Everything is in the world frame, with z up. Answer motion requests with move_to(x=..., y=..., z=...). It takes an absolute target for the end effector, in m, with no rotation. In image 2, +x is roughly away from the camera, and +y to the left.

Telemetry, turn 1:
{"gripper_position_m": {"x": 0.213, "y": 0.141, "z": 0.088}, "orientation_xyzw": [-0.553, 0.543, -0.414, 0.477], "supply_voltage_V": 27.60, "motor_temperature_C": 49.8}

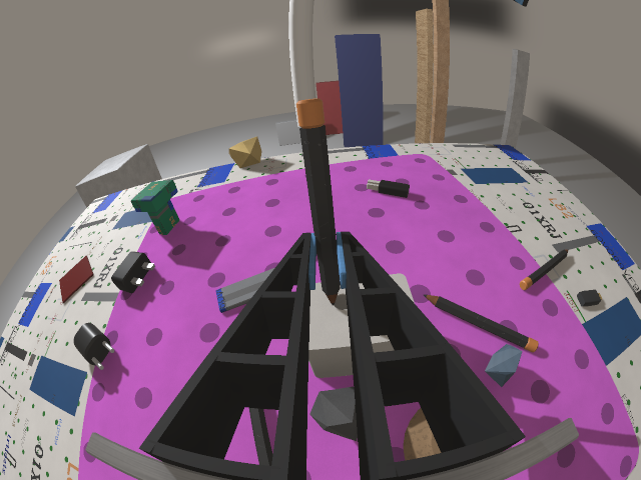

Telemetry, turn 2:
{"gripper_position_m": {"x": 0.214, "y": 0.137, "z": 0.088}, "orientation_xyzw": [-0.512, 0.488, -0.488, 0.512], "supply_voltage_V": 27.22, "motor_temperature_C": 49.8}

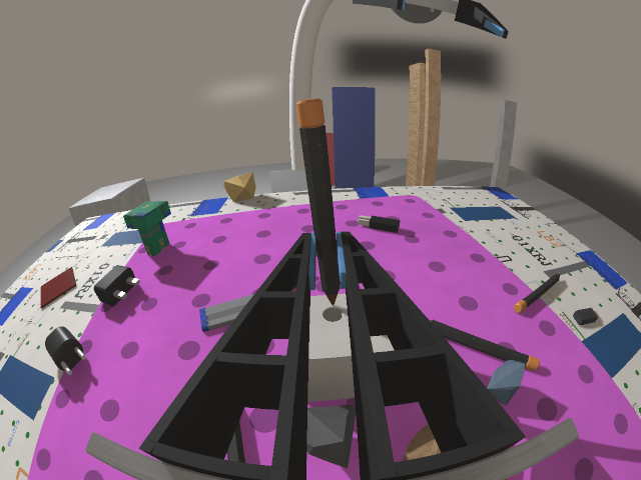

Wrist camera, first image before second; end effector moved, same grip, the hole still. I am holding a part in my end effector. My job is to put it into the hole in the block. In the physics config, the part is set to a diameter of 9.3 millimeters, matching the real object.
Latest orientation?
[-0.512, 0.488, -0.488, 0.512]
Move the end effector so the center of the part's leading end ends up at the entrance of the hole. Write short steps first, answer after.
Now at {"x": 0.214, "y": 0.137, "z": 0.088}
Move by {"x": -0.007, "y": 0.000, "z": 0.000}
x: 0.214 - 0.007 = 0.207
y: 0.137 + 0.000 = 0.137
z: 0.088 + 0.000 = 0.088
Final answer: move_to(x=0.207, y=0.137, z=0.088)
